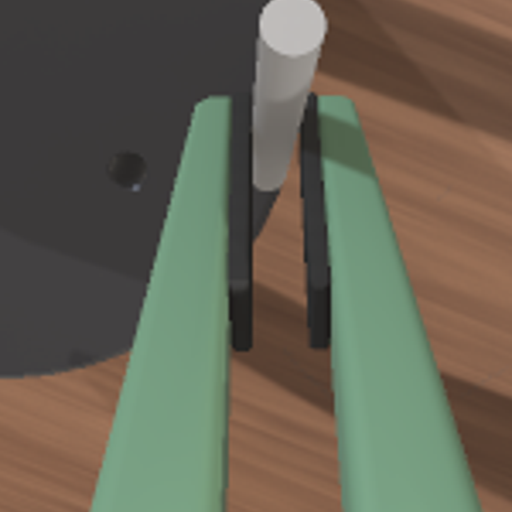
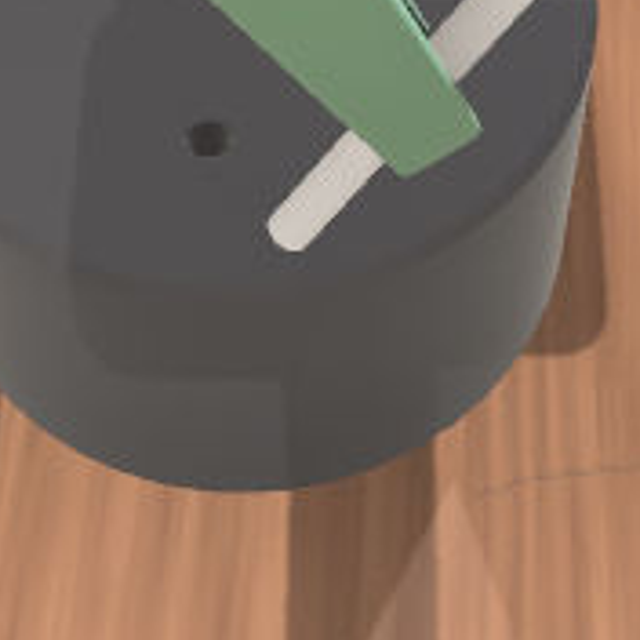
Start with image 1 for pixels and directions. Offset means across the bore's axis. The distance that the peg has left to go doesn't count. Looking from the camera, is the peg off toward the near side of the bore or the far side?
Near side
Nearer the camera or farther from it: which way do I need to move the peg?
Farther from it.
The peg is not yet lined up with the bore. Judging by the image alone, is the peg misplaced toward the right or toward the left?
Toward the right
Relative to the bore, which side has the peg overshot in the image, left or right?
Right
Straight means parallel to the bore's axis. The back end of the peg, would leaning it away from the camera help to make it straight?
Yes
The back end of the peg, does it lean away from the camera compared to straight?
No
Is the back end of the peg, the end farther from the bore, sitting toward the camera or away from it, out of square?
Toward the camera
